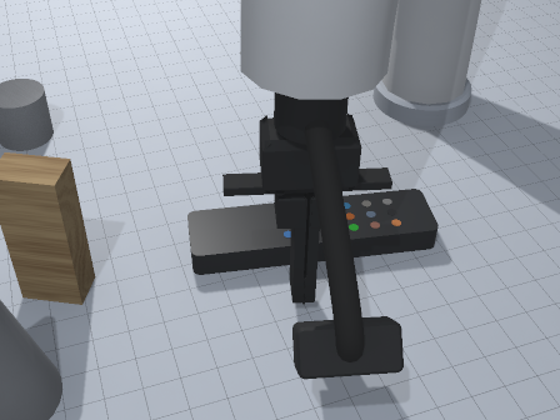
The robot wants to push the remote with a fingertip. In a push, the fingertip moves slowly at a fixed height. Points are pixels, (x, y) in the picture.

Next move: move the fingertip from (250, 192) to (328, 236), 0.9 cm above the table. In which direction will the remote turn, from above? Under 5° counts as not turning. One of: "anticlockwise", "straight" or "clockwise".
straight
